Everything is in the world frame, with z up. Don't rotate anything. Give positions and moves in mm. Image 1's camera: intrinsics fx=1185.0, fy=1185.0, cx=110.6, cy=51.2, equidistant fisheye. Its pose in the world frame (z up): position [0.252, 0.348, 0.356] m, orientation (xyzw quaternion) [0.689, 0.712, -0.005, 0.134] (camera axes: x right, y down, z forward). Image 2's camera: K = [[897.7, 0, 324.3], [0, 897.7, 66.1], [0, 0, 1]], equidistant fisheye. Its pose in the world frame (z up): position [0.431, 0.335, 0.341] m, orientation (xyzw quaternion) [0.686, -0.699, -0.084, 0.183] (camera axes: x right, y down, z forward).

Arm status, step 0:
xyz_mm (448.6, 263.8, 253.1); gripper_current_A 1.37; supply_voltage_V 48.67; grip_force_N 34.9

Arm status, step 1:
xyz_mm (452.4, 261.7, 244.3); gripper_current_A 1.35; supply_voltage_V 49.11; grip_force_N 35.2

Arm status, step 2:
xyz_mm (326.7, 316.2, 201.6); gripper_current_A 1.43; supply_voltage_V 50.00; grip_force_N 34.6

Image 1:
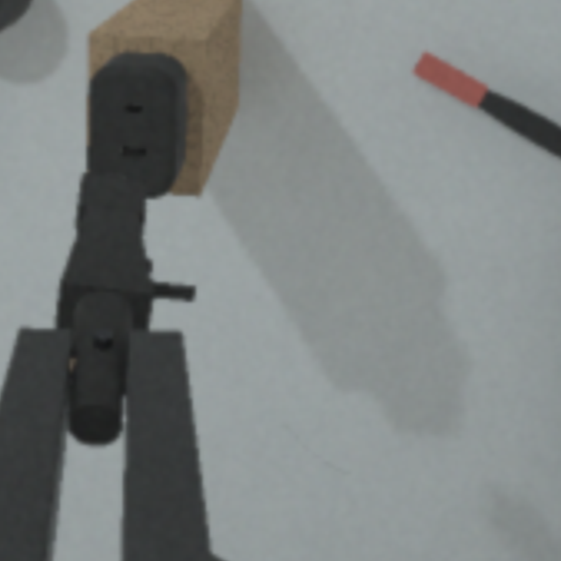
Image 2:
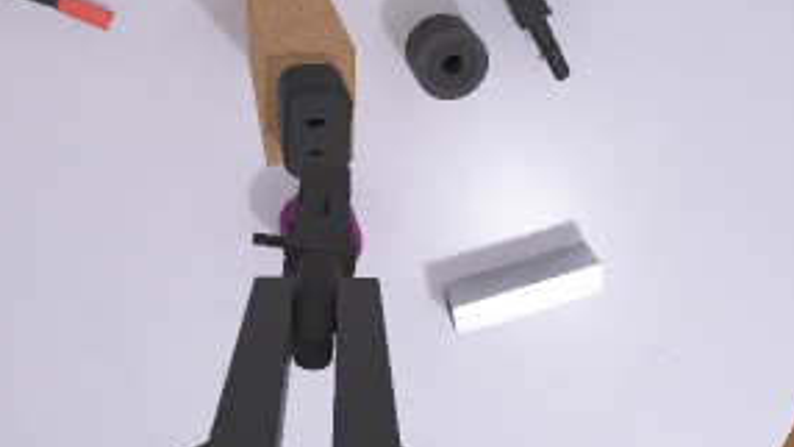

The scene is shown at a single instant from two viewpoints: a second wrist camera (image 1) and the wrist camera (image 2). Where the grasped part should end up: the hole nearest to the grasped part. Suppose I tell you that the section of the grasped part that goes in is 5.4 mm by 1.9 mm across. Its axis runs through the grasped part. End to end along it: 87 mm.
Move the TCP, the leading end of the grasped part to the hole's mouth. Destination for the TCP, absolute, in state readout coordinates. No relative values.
(327.9, 315.8, 177.6)
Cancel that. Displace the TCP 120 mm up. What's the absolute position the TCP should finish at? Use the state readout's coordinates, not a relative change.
(326.7, 316.2, 321.6)
